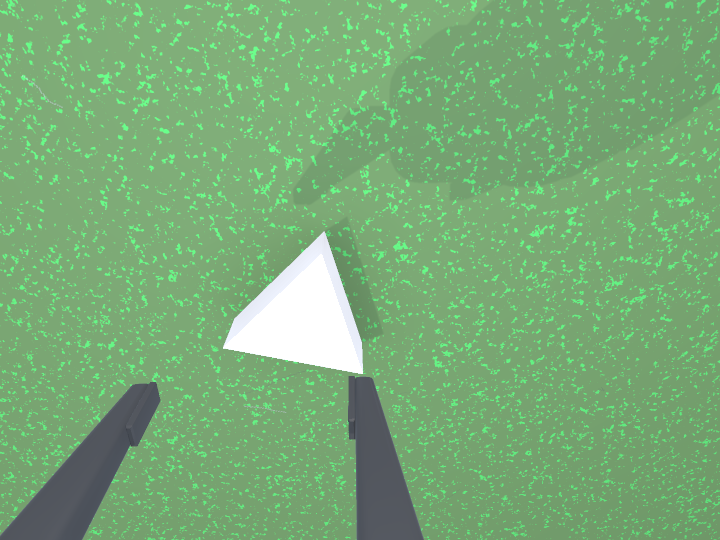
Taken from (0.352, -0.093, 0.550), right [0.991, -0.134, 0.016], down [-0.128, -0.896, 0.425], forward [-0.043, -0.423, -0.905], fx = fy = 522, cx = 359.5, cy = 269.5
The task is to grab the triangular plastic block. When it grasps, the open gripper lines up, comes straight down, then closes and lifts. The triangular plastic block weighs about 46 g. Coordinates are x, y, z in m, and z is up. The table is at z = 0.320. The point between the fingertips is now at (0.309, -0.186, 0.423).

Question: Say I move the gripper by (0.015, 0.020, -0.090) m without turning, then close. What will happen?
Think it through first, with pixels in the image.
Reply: Open fingertips: (247, 221) and (377, 217)
Their height above the table: 0.013 m
Way in: clear.
Between the pads: nothing. They close 0.007 m to the side of it.
Answer: The fingers miss it, and close on air.

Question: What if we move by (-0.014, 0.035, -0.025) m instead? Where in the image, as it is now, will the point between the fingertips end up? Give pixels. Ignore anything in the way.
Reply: (199, 254)

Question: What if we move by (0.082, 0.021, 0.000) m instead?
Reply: (527, 290)

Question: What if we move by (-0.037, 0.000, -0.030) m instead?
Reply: (166, 346)

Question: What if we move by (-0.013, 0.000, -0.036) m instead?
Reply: (235, 330)
